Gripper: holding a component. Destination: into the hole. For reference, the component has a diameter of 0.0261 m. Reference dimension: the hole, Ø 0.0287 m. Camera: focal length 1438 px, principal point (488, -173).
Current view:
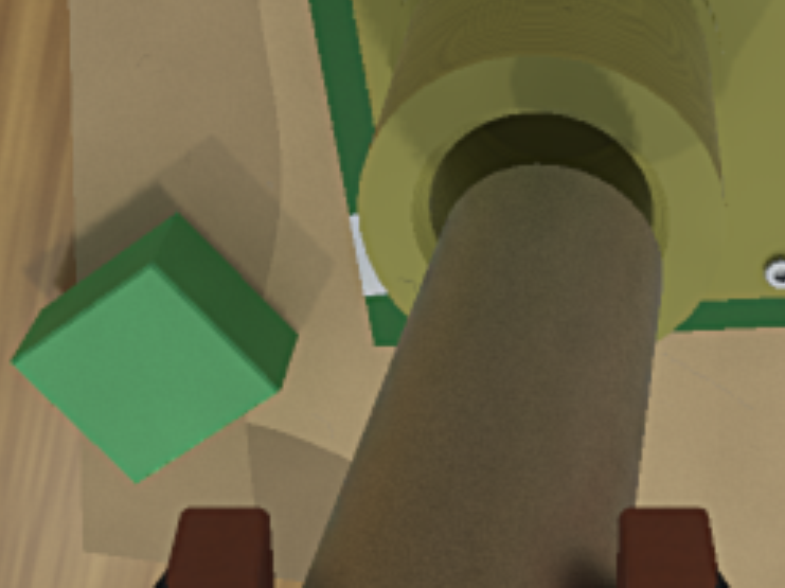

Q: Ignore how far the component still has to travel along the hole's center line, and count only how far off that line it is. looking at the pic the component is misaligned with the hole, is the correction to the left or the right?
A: to the left

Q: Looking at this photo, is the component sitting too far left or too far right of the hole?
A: It's sitting too far right.

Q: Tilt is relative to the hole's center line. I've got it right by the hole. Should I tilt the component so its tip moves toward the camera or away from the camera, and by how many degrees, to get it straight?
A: Tip toward the camera, 2°

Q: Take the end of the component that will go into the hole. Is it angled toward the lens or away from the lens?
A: Away from the lens

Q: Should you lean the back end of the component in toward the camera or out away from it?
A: away

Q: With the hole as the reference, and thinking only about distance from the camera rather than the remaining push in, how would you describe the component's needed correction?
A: Further from the camera

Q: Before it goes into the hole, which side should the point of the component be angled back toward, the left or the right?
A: It should be angled back toward the left.

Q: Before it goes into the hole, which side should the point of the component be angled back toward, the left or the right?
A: It should be angled back toward the left.
